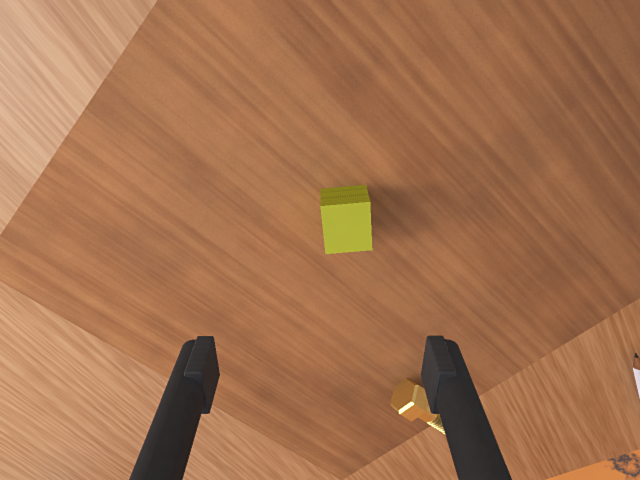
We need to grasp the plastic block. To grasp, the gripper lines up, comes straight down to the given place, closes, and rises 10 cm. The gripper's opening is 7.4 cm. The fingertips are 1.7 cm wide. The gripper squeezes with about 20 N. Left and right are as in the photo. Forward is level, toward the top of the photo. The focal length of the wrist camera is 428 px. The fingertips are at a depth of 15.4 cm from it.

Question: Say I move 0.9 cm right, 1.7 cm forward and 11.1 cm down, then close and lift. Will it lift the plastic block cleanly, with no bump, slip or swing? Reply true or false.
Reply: true

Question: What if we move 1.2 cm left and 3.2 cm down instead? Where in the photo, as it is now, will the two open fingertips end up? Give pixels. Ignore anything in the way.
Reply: [204, 301] and [379, 301]

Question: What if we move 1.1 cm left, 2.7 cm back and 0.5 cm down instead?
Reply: [199, 395] and [384, 395]

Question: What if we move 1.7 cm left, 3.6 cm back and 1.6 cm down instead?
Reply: [195, 390] and [366, 390]

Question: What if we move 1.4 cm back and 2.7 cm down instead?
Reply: [234, 334] and [406, 334]
